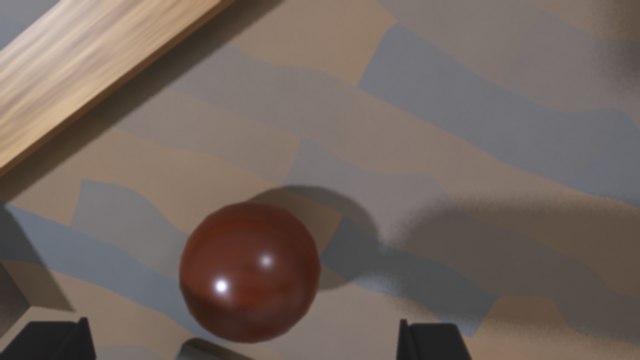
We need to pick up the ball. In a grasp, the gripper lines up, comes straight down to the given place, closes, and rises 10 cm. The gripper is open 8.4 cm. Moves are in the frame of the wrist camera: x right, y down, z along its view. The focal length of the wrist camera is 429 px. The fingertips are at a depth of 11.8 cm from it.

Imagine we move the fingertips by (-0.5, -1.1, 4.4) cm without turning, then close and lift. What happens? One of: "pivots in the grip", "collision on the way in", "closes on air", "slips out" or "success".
success
